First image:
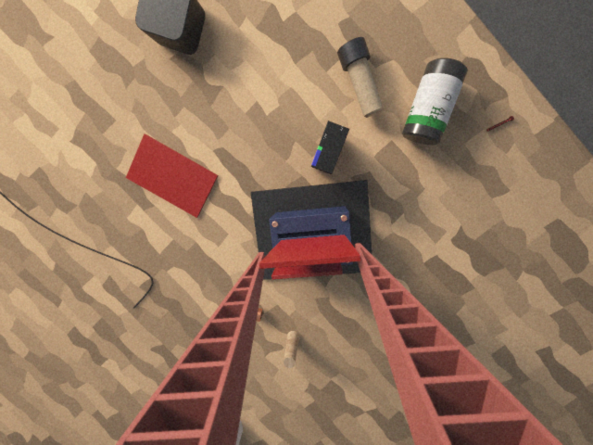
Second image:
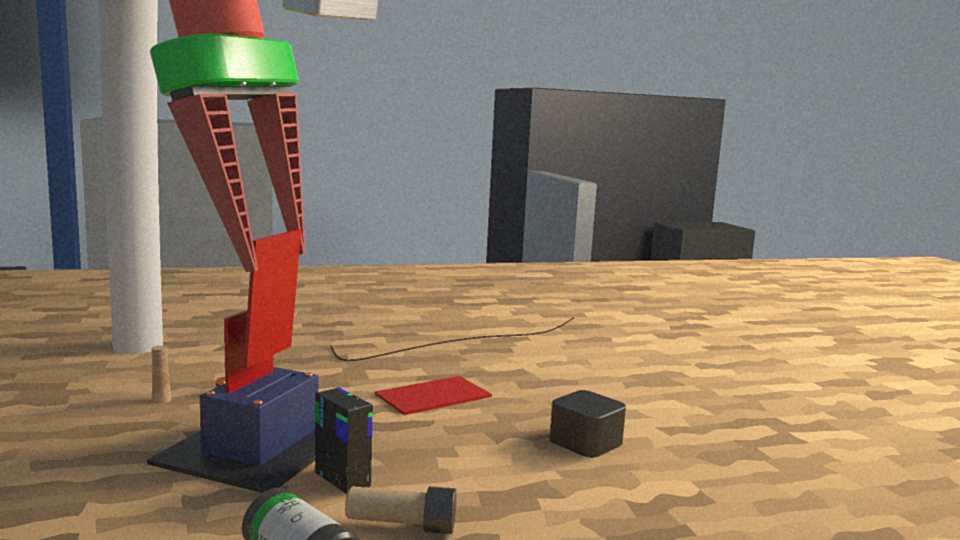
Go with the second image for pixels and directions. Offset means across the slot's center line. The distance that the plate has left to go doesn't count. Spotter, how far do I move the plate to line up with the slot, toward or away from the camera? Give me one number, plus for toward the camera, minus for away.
-5.1 mm
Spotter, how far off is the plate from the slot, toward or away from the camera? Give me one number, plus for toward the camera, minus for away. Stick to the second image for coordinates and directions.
+5.1 mm
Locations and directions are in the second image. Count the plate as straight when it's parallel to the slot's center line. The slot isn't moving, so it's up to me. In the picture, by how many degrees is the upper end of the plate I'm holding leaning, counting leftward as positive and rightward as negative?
-4.5°
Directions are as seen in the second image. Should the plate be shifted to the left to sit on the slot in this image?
No
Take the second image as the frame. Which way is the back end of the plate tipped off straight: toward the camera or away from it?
The back end is tipped toward the camera.
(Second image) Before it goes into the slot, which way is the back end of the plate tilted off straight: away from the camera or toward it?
The back end is tilted 3.9° toward the camera.
